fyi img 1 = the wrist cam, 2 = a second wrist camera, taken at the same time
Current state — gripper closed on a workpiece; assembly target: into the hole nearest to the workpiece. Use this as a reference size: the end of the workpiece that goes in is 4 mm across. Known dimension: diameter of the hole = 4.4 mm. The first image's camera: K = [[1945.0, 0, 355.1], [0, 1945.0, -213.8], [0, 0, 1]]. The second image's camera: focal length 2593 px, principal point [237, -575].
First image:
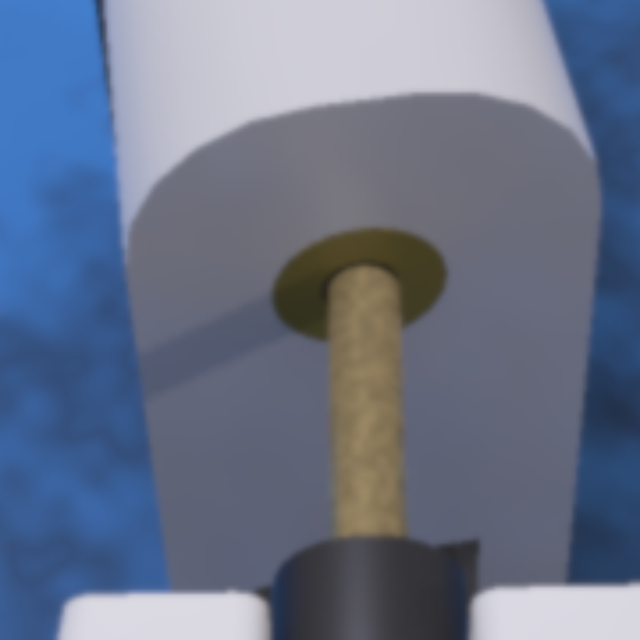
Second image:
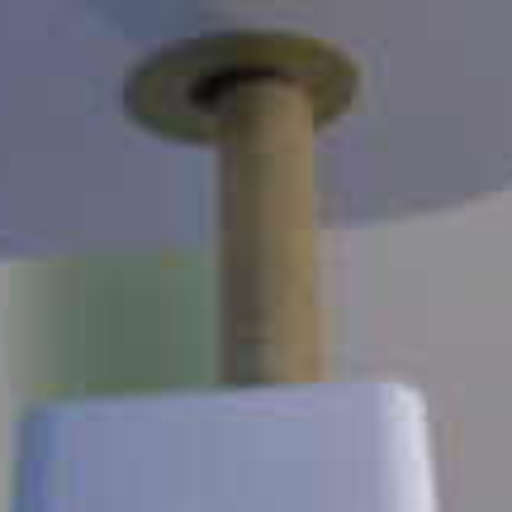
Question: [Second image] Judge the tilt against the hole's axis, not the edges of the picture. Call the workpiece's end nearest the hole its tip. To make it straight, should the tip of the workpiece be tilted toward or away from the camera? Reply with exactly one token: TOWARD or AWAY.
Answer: TOWARD

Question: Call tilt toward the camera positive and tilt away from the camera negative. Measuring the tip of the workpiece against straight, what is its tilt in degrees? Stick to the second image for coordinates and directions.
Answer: -8°

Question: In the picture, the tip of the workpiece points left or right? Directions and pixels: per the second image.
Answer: right

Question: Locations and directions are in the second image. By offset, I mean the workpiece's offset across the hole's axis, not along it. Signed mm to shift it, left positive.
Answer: 1 mm

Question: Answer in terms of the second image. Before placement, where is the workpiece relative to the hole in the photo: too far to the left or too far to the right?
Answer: It's too far to the right.
